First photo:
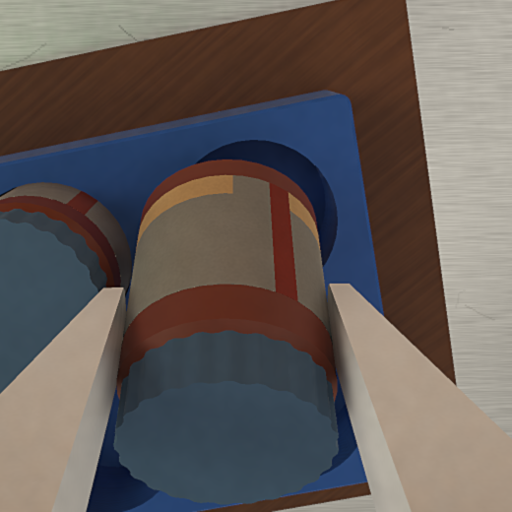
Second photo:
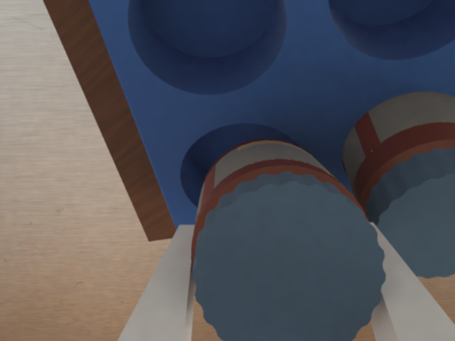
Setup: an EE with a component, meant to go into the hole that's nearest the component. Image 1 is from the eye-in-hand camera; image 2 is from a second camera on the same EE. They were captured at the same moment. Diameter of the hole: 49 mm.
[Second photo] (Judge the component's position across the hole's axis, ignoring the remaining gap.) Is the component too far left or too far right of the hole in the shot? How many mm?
Right, 7.2 mm
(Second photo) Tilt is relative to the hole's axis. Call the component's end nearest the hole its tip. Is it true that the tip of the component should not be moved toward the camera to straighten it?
No
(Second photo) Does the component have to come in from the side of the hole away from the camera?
Yes
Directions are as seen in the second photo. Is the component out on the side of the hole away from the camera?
Yes
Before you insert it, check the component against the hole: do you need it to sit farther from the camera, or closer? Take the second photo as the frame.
Closer
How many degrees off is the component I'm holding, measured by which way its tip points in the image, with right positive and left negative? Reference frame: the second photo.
-2°
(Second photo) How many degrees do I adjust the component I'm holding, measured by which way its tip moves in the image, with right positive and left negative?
2°
